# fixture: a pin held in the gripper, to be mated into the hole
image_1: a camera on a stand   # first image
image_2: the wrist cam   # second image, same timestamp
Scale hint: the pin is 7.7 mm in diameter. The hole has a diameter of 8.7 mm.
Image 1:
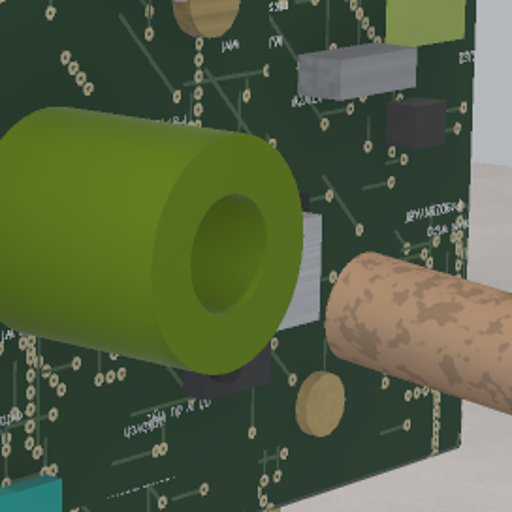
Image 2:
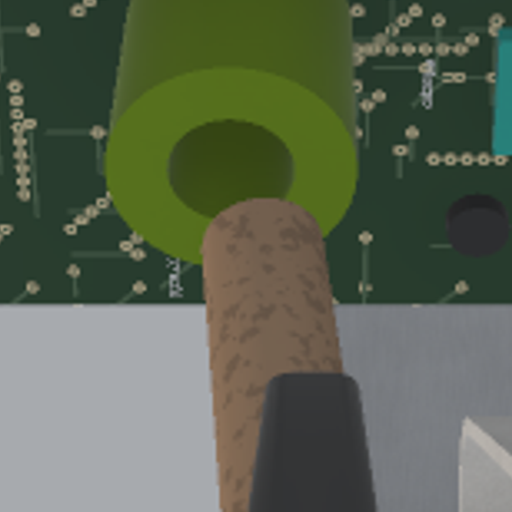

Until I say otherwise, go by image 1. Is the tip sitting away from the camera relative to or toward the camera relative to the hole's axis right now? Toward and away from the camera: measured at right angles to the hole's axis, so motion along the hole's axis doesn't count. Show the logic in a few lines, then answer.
Image 1: tip at [359, 306], hole at [229, 254]
Image 2: tip at [262, 245], hole at [231, 171]
Let g be the gap along the axis, d the offset away from image 1's camera, and s the offset downward in image 1
s ≈ 1.8 mm
In image 1 it looks 9.3 mm out along the axis: 0.8 g + 0.6 d = 9.3
In image 2 it looks 4.5 mm out along the axis: 0.62 g - 0.77 d + 0.15 s = 4.5
Solving: g = 9.8 mm, d = 2.4 mm
Answer: Away

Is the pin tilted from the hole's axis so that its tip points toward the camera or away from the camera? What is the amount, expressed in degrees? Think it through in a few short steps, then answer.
Tip at [359, 306]
10 mm back along its center line: [483, 345]
If it were straight, that would be at [485, 330]
The difference has a component of 1.9 px away from the camera
At about 8.21 px/mm, that's 1.9 / 8.21 = 0.2 mm
Its tail end leans asin(0.2 / 10) = 1° that way, so its tip points toward the camera
Answer: Toward, 1°

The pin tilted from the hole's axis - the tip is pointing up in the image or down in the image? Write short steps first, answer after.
Tip at [359, 306]
10 mm back along its center line: [483, 345]
If it were straight, that would be at [485, 330]
The difference has a component of 14.6 px down in the image
At about 15.08 px/mm, that's 14.6 / 15.08 = 1.0 mm
Its tail end leans asin(1.0 / 10) = 6° that way, so its tip points up in the image
Answer: Up
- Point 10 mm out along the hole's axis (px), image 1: [347, 276]
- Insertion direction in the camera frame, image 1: [-0.68, -0.11, 0.72]
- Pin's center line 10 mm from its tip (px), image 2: [275, 359]
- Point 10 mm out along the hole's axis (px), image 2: [225, 270]
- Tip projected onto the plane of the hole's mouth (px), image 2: [265, 149]
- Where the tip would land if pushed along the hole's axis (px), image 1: [244, 283]

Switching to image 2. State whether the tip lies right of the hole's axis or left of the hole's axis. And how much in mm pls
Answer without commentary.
Right, 2.3 mm

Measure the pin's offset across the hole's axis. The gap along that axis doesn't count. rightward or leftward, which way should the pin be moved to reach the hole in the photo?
leftward
